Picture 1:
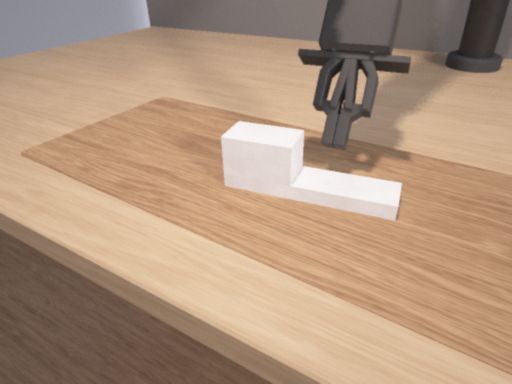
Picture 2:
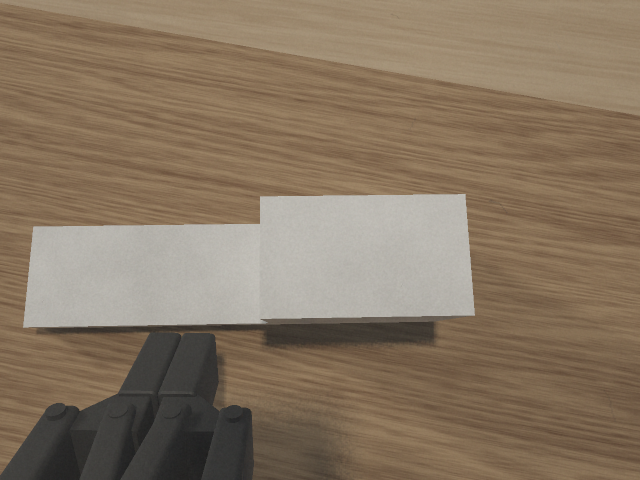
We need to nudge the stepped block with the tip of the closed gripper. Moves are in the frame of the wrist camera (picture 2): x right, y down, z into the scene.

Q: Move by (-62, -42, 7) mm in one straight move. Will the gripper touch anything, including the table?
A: No.

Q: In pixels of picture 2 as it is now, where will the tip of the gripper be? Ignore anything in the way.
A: (5, 227)

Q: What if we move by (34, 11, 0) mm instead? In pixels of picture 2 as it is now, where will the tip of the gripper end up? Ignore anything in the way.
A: (292, 392)

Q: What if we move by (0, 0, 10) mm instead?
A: (193, 350)

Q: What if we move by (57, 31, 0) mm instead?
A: (362, 456)

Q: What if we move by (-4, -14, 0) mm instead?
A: (171, 314)

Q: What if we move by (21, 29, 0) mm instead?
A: (249, 448)

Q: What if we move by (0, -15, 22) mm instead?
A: (201, 302)
